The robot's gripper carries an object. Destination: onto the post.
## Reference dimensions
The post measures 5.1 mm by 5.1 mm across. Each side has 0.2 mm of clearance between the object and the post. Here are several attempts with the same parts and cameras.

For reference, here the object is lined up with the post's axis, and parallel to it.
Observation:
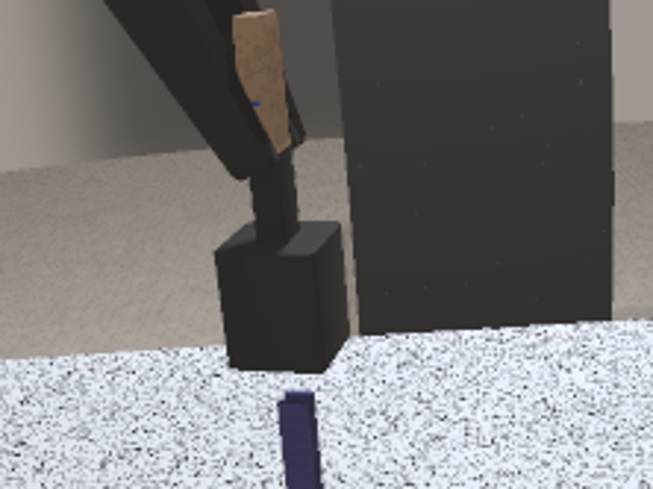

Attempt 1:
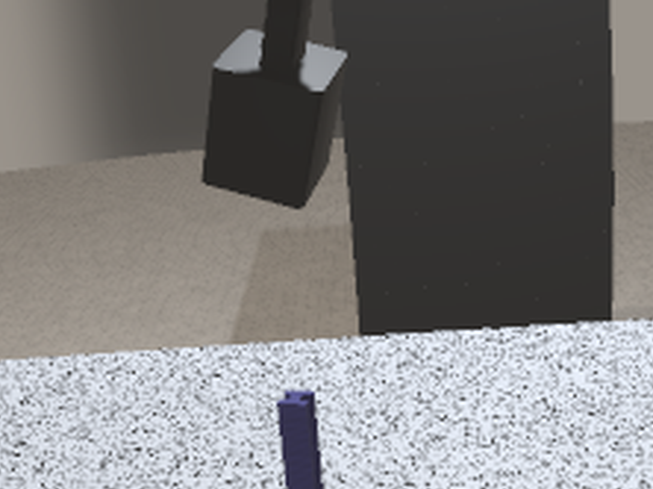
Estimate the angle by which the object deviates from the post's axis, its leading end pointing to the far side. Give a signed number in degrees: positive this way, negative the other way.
17.5
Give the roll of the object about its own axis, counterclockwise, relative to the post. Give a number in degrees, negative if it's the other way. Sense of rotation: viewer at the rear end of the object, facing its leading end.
1.8
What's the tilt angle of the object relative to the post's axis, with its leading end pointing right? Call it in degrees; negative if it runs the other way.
-12.3

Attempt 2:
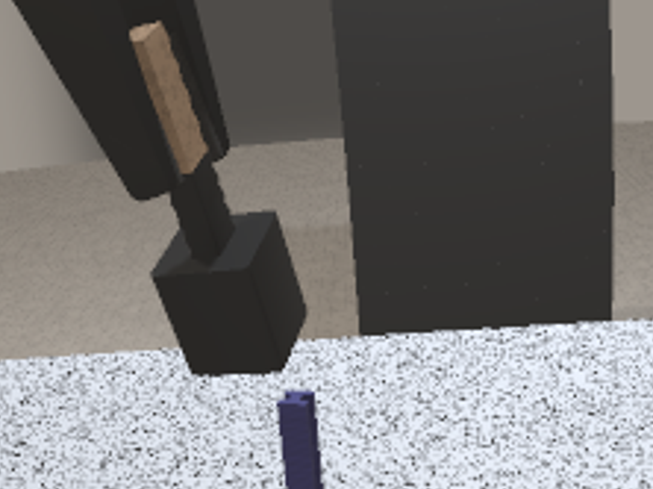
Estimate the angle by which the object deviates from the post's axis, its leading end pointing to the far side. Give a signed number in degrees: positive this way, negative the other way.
11.6
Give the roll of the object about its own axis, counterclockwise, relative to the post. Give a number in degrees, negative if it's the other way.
0.0
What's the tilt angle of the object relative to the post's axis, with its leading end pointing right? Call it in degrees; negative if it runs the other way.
10.6

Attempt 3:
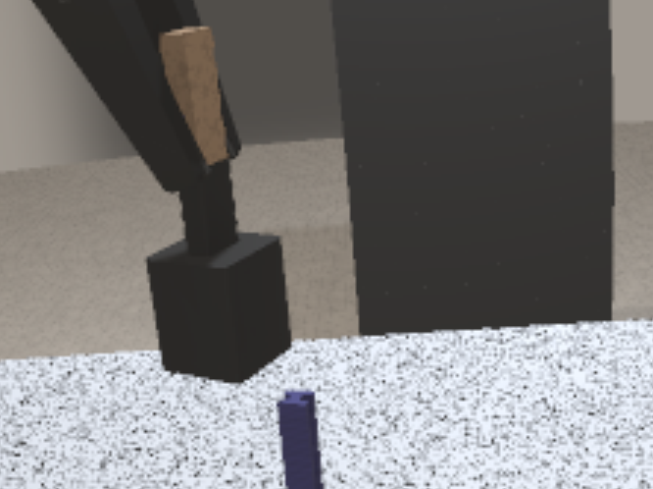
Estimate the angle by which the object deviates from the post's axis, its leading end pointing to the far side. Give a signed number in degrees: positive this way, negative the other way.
0.0
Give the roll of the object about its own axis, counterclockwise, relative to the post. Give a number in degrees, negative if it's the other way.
-14.4
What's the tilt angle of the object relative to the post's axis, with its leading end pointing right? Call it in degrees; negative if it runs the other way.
0.0

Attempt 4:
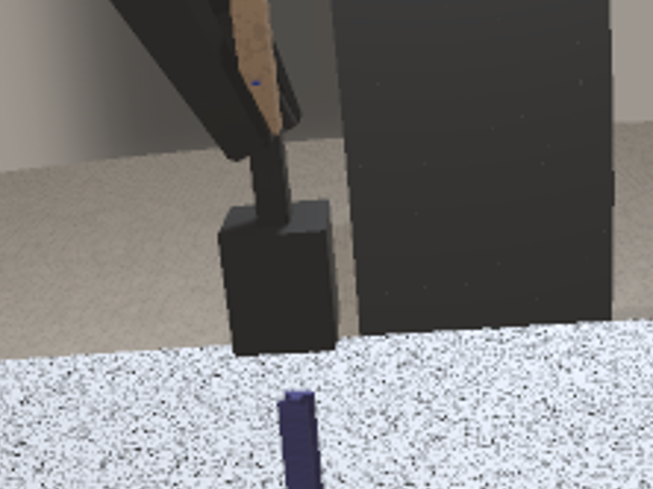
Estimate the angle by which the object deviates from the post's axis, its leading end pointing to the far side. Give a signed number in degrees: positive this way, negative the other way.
1.1
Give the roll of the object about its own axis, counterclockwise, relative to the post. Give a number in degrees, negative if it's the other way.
13.7
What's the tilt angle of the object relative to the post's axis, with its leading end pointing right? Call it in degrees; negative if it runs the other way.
0.4

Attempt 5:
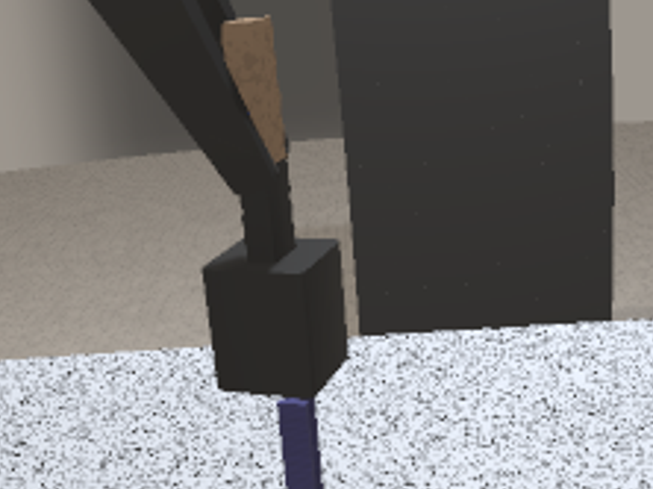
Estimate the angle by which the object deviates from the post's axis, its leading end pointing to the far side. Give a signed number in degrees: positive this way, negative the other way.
-0.8
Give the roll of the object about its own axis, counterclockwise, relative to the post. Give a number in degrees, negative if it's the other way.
-4.4
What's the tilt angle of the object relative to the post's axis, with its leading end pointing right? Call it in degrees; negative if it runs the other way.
-0.2

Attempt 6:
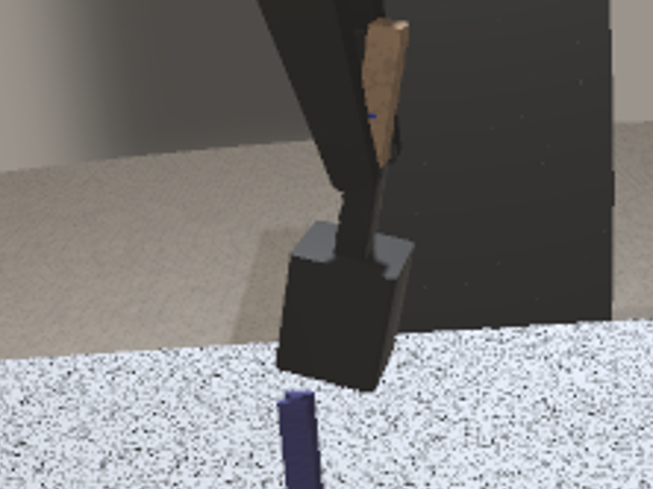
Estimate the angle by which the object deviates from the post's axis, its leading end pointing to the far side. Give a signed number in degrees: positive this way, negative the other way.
5.4
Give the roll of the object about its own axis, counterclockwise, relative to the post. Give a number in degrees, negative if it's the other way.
1.7
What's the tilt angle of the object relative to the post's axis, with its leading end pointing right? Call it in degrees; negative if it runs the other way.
-12.7
